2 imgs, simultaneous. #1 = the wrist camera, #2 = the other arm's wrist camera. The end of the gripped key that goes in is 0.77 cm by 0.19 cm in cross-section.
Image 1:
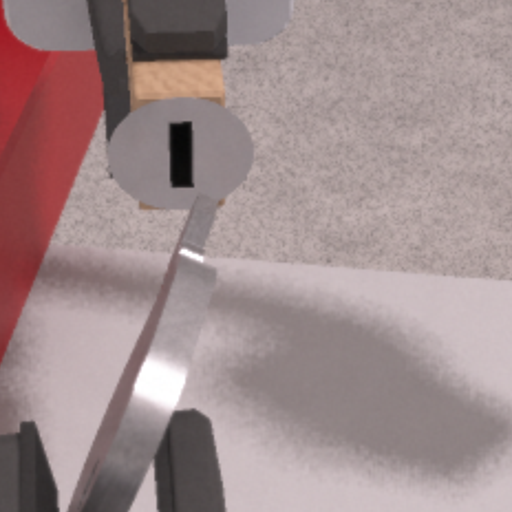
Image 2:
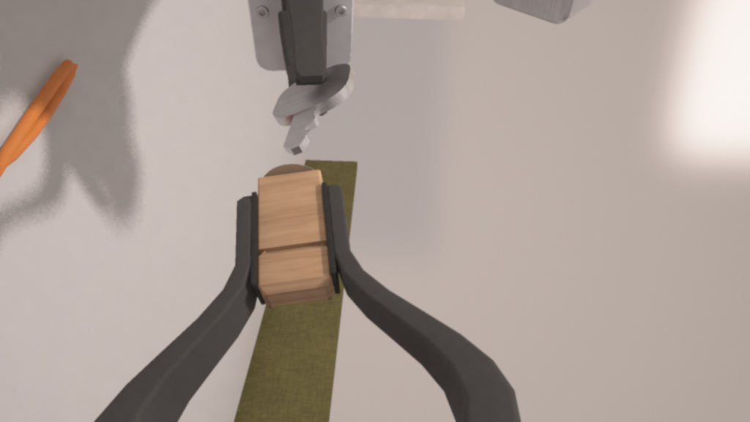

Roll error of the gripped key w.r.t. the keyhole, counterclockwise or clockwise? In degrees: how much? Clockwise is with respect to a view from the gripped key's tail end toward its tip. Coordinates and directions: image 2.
clockwise, 20.9°
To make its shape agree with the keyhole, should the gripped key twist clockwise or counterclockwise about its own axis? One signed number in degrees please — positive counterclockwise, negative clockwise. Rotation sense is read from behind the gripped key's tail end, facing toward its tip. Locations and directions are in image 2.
20.9
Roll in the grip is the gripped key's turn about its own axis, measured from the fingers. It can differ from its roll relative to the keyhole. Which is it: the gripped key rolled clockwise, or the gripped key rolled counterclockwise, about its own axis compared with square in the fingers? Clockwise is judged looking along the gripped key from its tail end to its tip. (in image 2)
clockwise
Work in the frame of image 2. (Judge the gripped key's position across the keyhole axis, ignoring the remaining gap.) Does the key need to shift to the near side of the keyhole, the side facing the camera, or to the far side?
far
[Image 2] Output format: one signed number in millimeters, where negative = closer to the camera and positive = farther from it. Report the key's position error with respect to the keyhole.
-2
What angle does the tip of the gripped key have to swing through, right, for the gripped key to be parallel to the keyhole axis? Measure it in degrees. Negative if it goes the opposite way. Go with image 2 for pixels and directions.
11.3
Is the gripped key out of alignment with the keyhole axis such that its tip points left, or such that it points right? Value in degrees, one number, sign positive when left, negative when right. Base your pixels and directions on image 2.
11.3
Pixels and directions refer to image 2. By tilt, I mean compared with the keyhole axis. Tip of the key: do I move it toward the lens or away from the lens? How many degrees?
Away from the lens, 13.8°
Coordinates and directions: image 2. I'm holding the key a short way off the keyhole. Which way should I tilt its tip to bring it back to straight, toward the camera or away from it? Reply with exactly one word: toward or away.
away
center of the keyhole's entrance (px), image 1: [181, 155]
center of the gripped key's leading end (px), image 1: [204, 206]
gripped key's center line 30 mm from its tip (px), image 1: [130, 421]
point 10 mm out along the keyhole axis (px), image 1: [189, 229]
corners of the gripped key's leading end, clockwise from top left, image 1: [198, 192], [218, 200], [209, 220], [189, 211]
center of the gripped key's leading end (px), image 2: [296, 150]
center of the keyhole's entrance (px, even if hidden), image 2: [291, 184]
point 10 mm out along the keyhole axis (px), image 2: [290, 152]
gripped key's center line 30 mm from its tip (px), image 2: [313, 94]
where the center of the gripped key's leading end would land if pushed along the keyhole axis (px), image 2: [298, 179]
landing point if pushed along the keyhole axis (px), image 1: [196, 139]
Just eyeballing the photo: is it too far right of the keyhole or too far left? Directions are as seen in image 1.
It's too far right.
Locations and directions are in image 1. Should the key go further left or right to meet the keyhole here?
left
